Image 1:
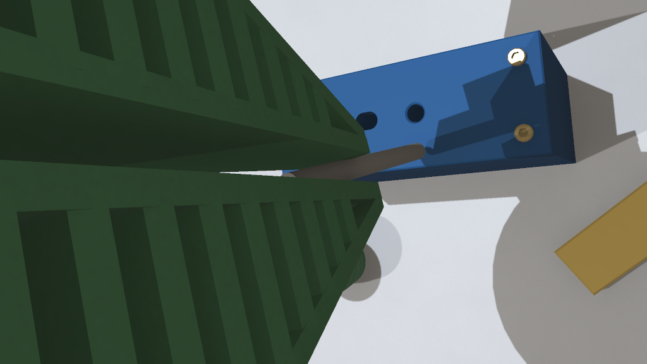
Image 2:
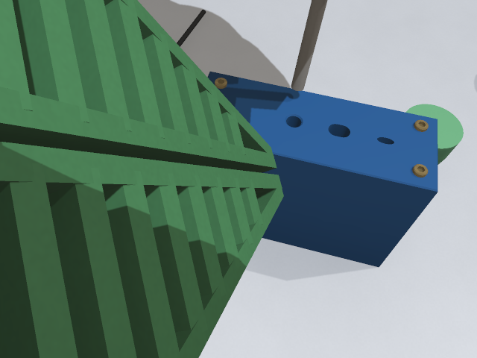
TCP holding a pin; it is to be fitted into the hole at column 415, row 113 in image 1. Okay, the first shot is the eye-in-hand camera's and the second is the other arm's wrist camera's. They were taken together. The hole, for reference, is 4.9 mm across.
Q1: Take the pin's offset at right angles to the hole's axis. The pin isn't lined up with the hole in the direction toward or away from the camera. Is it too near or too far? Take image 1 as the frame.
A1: Too near
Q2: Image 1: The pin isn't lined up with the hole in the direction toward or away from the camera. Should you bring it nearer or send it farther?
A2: Farther
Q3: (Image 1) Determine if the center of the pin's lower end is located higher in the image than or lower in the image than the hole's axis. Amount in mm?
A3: Lower, 9 mm
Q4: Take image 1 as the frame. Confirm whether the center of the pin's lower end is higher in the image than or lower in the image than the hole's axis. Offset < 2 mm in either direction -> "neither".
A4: Lower
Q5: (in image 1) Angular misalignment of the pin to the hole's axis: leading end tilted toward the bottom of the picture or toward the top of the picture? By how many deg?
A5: Up, 9°
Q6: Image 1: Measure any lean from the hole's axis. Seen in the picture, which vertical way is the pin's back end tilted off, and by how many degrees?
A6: Down, 9°
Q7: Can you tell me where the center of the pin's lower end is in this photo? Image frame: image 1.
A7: (417, 151)
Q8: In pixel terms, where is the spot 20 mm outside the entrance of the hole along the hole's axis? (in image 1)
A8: (382, 102)
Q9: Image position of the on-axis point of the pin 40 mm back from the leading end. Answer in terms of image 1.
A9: (336, 172)
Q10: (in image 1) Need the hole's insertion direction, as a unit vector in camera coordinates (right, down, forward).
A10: [0.52, 0.02, 0.85]
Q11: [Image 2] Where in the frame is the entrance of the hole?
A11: (294, 120)
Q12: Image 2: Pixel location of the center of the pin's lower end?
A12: (297, 87)
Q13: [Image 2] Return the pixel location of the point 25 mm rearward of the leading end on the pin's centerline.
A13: (316, 13)
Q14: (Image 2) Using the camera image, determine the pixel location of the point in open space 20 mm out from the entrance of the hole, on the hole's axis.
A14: (304, 72)
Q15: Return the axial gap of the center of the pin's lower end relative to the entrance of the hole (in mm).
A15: 4 mm
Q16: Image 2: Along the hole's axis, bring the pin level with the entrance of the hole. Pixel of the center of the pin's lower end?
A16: (295, 96)
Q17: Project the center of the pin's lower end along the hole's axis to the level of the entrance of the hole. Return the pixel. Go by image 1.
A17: (423, 152)
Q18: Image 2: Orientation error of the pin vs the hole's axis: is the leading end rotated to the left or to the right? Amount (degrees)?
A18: Left, 2°
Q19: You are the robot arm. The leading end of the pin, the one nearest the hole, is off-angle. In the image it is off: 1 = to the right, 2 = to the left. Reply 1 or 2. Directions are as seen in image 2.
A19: 2
